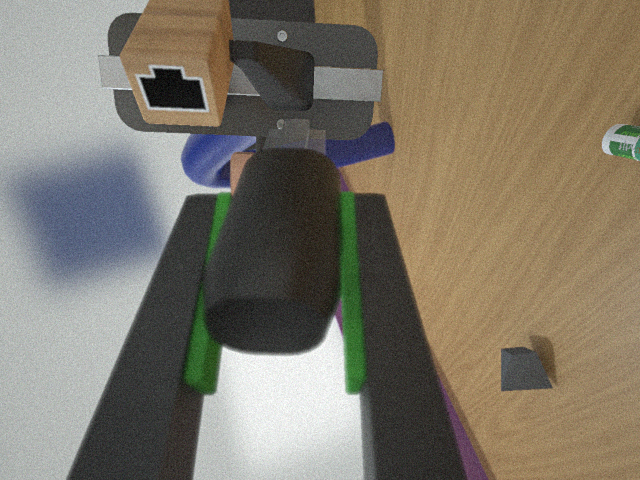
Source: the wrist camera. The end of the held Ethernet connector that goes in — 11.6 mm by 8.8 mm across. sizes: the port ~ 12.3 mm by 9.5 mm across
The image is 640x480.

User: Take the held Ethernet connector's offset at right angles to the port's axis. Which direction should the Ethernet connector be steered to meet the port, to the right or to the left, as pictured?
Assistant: It should be steered to the left.
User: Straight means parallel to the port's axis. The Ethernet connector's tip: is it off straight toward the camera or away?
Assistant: Away, by 13°.
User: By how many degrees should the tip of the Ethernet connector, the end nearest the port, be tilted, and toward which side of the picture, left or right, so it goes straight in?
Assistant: 7° to the left
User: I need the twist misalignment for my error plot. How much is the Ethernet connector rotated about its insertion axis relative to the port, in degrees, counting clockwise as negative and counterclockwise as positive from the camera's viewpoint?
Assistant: 3°
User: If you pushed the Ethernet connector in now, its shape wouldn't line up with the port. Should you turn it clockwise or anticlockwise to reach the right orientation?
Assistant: Turn it clockwise.
